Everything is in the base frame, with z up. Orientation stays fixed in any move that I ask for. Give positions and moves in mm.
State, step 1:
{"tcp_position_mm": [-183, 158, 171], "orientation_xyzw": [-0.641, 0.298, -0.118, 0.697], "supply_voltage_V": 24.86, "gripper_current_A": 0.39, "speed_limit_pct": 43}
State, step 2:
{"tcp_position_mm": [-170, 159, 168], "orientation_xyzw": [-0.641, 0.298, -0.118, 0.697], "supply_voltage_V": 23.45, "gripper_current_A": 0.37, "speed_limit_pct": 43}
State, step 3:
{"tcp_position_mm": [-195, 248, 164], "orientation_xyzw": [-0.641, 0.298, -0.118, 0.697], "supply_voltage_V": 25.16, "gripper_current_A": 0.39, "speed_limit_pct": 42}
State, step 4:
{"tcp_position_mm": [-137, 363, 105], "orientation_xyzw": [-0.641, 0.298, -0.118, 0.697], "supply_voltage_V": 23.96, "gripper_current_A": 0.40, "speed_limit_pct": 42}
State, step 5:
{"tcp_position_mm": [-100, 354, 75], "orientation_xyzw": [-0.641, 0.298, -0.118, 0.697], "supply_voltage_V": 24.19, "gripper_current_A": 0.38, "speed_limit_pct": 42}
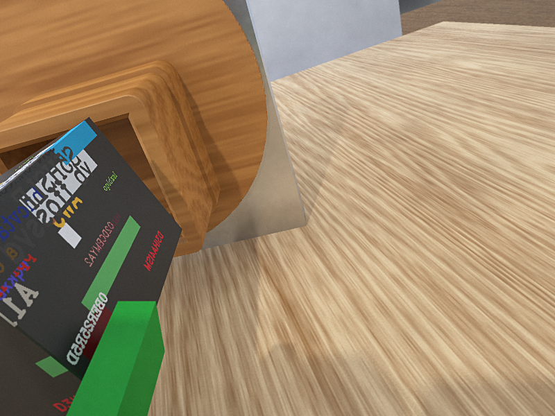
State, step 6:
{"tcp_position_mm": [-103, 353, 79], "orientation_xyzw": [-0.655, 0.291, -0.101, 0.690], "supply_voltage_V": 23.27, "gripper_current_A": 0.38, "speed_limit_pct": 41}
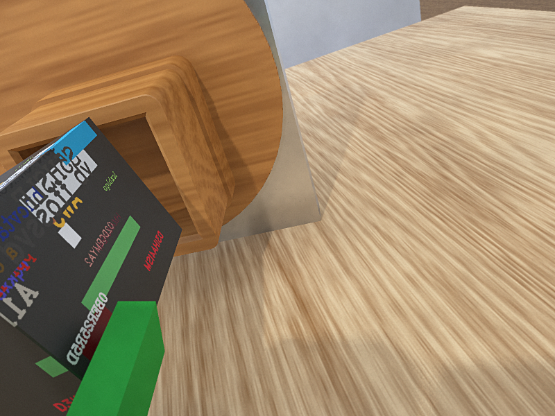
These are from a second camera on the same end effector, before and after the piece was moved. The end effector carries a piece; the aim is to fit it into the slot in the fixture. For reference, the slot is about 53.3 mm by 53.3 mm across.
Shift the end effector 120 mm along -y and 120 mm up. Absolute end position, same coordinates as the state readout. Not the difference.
[-103, 233, 199]
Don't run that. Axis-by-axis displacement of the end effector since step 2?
[67, 194, -89]
